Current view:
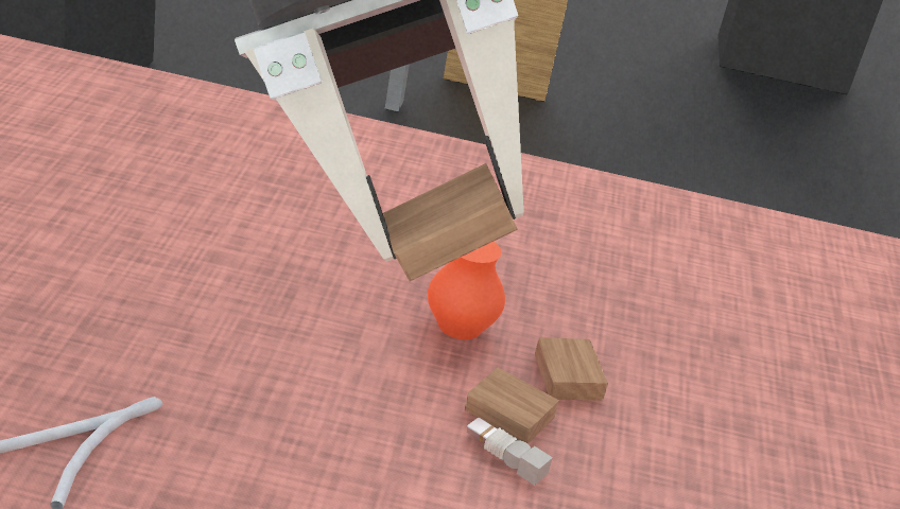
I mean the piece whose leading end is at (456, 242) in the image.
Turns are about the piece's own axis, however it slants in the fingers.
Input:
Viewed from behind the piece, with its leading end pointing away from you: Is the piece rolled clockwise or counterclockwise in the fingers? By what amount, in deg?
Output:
8.1° clockwise
